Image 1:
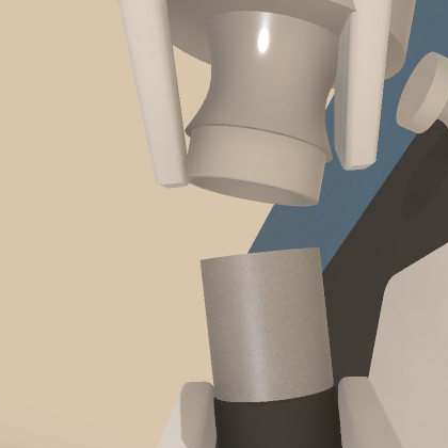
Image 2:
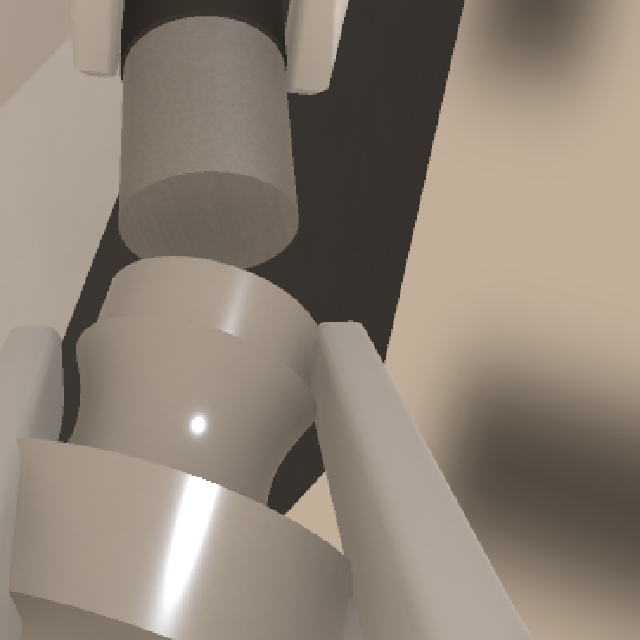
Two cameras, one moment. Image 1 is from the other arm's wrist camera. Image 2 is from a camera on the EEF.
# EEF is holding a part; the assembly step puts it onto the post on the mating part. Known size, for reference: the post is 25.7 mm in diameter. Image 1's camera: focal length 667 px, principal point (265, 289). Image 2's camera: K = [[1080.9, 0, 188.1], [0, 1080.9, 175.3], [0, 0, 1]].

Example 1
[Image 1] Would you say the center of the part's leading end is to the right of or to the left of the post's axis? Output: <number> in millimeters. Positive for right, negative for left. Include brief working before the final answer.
Leading end at (250, 192), post at (259, 254)
Gap along the axis ≈ 13.7 mm
Pushed straight on, it lands at (257, 254)
Its miss has a component of 2.4 px left
Scale that way ≈ 4.62 px/mm
Offset = 2.4 / 4.62 = 0.5 mm
=> -0.5

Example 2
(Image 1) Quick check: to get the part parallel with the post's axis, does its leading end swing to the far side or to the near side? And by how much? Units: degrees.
far side, 1°

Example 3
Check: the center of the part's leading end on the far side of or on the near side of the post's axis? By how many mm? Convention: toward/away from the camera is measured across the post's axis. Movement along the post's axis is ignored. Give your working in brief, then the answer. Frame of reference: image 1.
Image 1: leading end at (250, 192), post at (259, 254)
Image 2: leading end at (213, 318), post at (208, 226)
Let g be the gap along the axis, d the offset away from image 1's camera, and s the offset to the right in image 1
s ≈ -0.5 mm
In image 1 it looks 13.7 mm out along the axis: 1.0 g - 0.03 d = 13.7
In image 2 it looks 12.6 mm out along the axis: 0.82 g + 0.57 d - 0.04 s = 12.6
Solving: g = 13.8 mm, d = 2.3 mm
=> far side, 2.3 mm

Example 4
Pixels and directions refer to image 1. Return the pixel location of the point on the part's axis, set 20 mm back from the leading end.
(266, 101)

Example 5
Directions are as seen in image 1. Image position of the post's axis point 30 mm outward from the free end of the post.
(244, 114)

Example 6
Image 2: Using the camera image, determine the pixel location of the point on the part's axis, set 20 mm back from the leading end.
(173, 452)

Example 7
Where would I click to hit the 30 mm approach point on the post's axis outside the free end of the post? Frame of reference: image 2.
(214, 422)

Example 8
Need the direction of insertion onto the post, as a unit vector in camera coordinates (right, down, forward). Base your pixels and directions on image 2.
[-0.01, -0.79, 0.61]

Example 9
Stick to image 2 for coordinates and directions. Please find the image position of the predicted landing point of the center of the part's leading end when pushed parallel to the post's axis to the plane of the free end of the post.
(211, 235)
